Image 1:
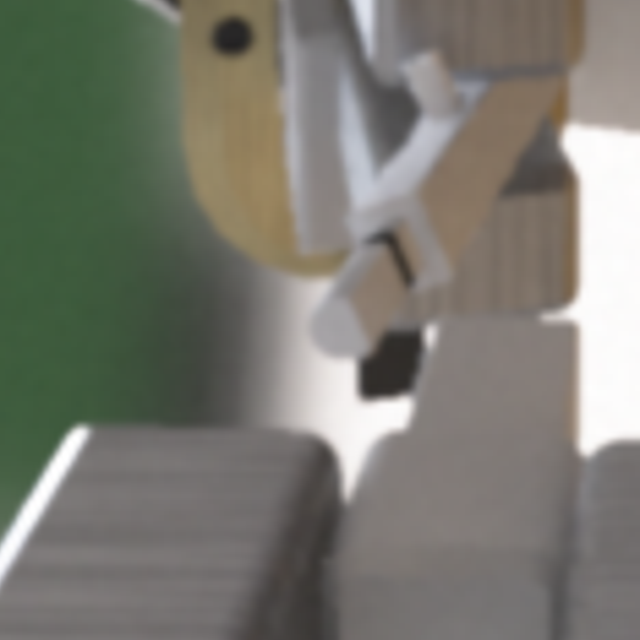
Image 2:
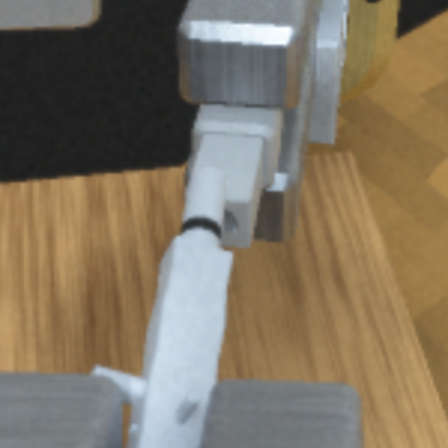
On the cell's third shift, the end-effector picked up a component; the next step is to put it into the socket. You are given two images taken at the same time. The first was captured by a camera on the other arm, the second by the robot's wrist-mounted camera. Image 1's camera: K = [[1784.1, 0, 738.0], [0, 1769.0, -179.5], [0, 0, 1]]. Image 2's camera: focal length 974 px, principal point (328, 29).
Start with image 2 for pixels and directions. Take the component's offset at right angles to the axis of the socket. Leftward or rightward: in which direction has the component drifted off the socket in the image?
Leftward
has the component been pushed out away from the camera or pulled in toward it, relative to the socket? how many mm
pulled in toward the camera, 10.6 mm
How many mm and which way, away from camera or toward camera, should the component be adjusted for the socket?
10.6 mm away from the camera.
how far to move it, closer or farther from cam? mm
farther, 10.6 mm
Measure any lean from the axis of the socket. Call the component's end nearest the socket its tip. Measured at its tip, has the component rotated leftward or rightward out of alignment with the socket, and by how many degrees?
Leftward, 4.4°
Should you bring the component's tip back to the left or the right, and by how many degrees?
The right, 4.4°
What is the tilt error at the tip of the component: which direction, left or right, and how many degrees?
Left, 4.4°
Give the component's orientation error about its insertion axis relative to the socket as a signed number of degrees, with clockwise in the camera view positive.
23.2°
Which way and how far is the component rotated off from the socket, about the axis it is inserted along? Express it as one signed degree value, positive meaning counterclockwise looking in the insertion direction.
-23.2°
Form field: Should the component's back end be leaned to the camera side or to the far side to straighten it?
The back end should be leaned 5.2° to the camera side.
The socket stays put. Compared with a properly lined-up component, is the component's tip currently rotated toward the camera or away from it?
The tip is rotated 5.2° toward the camera.
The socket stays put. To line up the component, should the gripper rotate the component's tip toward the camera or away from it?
Rotate the tip 5.2° away from the camera.
